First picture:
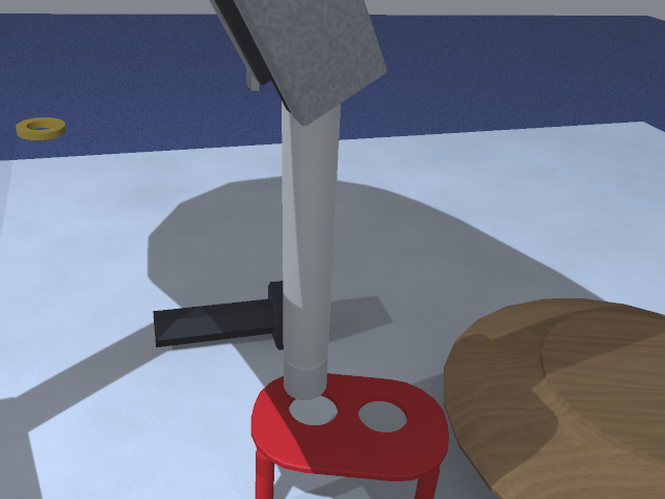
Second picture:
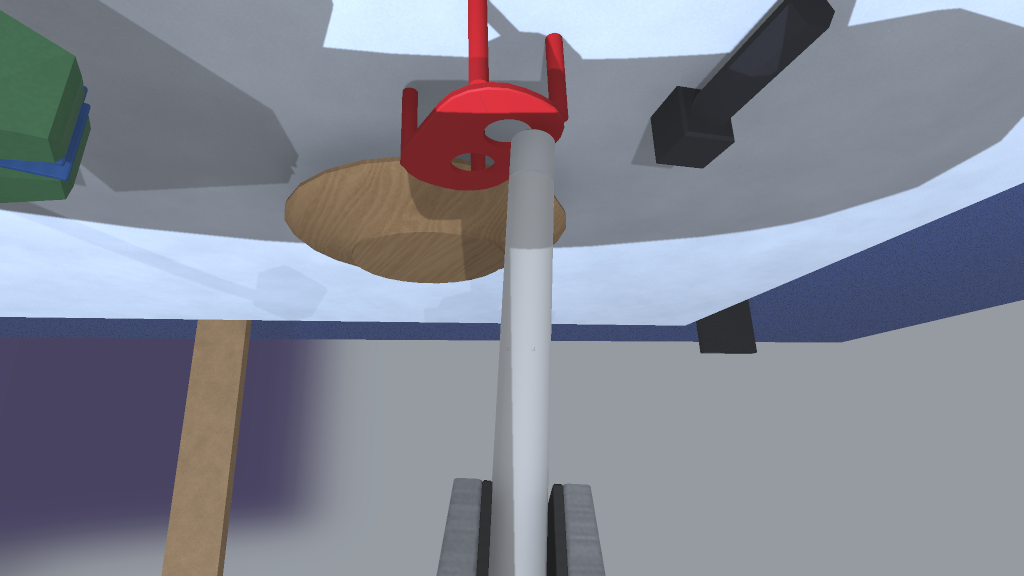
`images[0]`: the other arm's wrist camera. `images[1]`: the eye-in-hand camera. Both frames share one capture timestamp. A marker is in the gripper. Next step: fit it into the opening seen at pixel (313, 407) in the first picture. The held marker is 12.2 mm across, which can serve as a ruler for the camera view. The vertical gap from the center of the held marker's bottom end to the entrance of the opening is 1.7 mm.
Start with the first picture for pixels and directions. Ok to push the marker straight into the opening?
No. Tilt the marker's back end 6° farther from the camera, pivoting on its leading end. Move the marker 3 mm right and 6 mm closer to the camera. Then slide it straight in.
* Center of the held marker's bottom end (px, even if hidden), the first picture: (305, 385)
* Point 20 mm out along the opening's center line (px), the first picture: (317, 351)
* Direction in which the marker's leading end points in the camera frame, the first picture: [-0.04, 0.80, 0.60]
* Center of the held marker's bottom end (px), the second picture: (533, 140)
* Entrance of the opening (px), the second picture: (507, 134)
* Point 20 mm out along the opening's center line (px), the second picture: (510, 199)
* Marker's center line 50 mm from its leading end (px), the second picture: (526, 310)
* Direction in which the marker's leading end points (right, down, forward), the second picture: [0.05, -0.93, 0.36]
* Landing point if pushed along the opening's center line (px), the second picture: (532, 135)
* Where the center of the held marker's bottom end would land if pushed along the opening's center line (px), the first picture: (304, 390)
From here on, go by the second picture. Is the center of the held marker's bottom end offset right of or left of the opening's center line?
Right
